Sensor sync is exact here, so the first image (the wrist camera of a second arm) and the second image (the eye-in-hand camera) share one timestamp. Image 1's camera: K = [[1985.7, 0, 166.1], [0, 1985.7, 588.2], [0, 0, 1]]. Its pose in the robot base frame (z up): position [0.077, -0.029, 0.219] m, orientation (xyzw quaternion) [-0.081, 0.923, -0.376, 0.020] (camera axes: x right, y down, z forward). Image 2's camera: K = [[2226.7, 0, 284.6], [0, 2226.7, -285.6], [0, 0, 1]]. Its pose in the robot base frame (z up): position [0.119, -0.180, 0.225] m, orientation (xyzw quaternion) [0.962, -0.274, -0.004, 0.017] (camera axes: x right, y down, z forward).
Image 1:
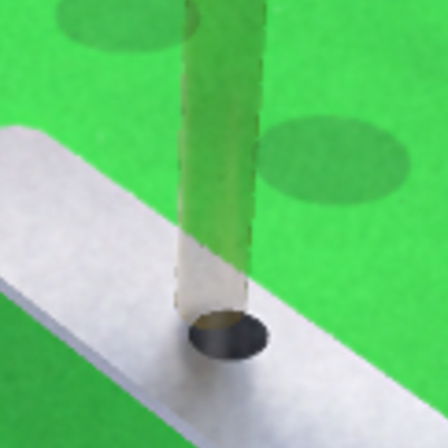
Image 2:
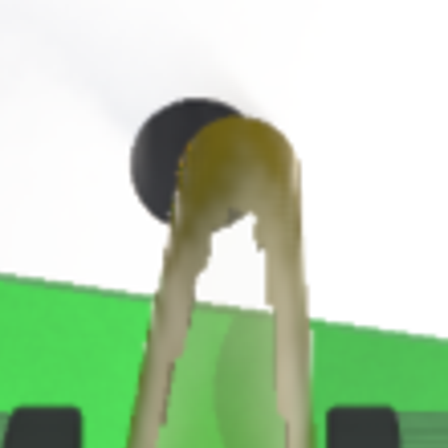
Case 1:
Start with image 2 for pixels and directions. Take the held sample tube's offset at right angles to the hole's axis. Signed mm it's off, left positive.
-3 mm

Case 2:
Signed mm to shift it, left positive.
3 mm

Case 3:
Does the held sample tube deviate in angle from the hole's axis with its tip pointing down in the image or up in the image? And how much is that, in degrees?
0°
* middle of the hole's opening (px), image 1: (228, 335)
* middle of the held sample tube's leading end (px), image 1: (210, 309)
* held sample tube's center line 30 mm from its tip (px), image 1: (222, 77)
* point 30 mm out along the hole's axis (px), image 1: (242, 105)
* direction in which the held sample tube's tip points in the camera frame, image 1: [-0.02, 0.70, 0.72]
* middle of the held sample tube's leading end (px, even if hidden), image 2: (241, 174)
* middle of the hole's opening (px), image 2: (198, 165)
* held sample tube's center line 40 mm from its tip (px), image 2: (226, 375)
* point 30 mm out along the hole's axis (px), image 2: (177, 299)
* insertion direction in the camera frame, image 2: [0.00, -0.03, 1.00]
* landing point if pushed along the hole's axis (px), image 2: (241, 167)
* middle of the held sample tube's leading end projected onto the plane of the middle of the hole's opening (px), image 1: (209, 323)

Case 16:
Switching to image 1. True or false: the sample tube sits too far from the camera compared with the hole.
True
